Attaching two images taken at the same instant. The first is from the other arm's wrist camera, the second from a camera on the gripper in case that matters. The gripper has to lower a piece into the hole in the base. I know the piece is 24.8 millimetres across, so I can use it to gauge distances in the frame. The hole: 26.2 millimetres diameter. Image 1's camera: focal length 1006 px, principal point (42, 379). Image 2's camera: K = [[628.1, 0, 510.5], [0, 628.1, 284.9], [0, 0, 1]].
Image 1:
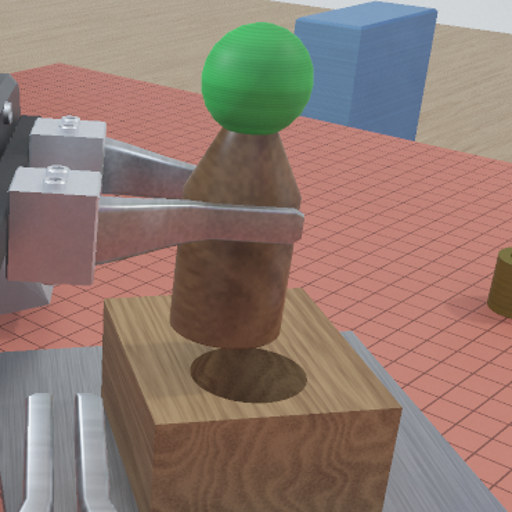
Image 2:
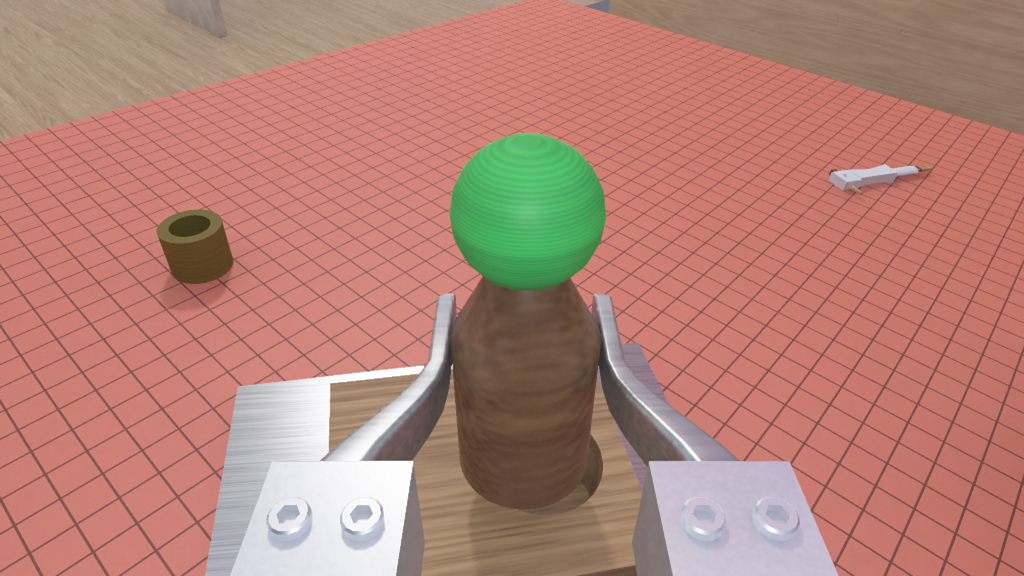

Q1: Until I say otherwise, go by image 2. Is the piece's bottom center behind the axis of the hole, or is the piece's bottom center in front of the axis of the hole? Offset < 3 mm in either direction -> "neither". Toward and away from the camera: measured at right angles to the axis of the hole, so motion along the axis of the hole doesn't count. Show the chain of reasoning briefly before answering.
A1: Image 2: bottom at (523, 454), hole at (541, 458)
Image 1: bottom at (223, 327), hole at (248, 373)
Let g be the gap along the axis, d the offset away from image 2's camera, and s the offset to the right in image 2
s ≈ -3.8 mm
In image 2 it looks 0.2 mm out along the axis: 0.58 g + 0.81 d + 0.02 s = 0.2
In image 1 it looks 10.0 mm out along the axis: 0.88 g + 0.01 d - 0.48 s = 10.0
Solving: g = 9.4 mm, d = -6.4 mm
Final answer: In front
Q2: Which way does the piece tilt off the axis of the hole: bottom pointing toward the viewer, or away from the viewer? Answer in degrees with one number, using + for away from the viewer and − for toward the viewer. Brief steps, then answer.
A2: If it were straight, the piece would be seen about 36° from end-on
It's seen about 38° from end-on
Its rear end leans 38 - 36 = 2° away from the viewer, so its bottom points toward the viewer
Final answer: -2
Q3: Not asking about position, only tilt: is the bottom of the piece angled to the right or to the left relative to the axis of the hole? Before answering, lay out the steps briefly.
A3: Bottom at (523, 454)
50 mm back along its center line: (527, 238)
If it were straight, that would be at (544, 247)
The difference has a component of 18.6 px to the left
At about 6.85 px/mm, that's 18.6 / 6.85 = 2.7 mm
Its rear end leans asin(2.7 / 50) = 3° that way, so its bottom points to the right
Final answer: Right
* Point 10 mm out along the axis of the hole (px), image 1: (252, 334)
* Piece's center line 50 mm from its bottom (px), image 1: (253, 102)
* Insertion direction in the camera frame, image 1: [0.01, 0.87, 0.49]
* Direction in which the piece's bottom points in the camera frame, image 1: [-0.04, 0.89, 0.45]
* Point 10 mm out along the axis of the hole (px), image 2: (545, 429)
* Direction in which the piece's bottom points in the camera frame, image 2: [0.00, 0.80, 0.60]
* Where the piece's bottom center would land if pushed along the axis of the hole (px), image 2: (520, 482)
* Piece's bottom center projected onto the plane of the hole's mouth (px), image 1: (220, 363)
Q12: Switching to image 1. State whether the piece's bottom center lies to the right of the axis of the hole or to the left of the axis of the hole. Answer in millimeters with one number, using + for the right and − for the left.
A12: -6.4
